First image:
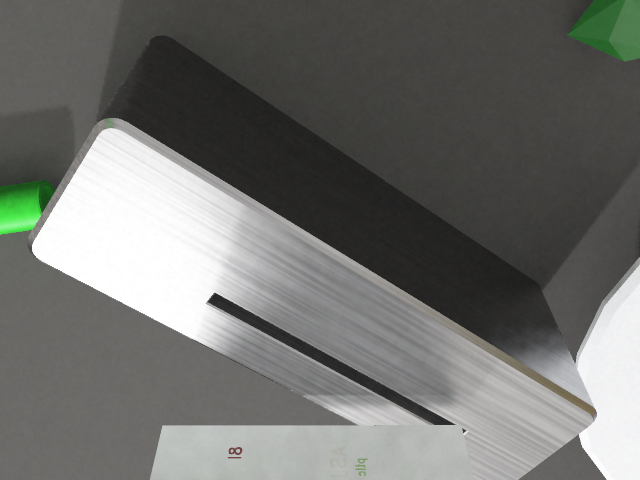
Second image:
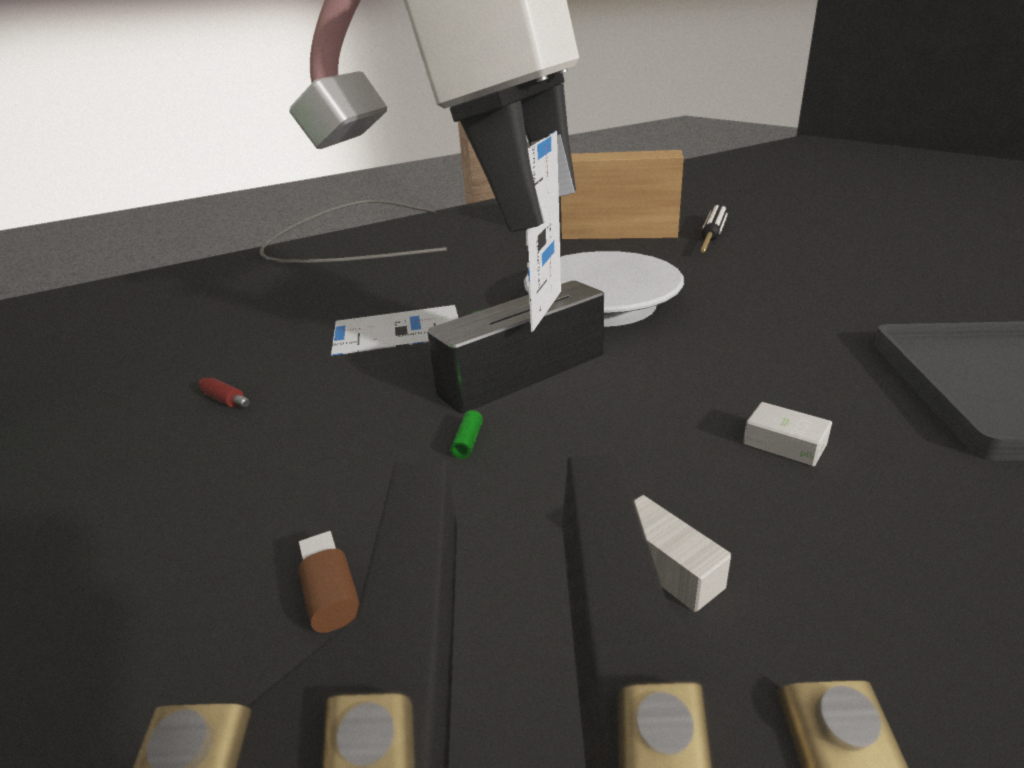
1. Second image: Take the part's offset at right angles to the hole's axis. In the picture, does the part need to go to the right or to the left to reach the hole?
It needs to go to the left.

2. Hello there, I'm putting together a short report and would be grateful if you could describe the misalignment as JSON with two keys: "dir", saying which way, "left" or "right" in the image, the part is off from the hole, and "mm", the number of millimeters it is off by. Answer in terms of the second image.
{"dir": "right", "mm": 8}

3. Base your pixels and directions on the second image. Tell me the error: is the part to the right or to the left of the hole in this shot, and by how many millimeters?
To the right, 8 millimeters

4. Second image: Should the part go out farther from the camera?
Yes

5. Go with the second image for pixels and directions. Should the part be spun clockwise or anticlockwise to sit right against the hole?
clockwise

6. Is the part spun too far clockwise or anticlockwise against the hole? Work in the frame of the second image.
anticlockwise
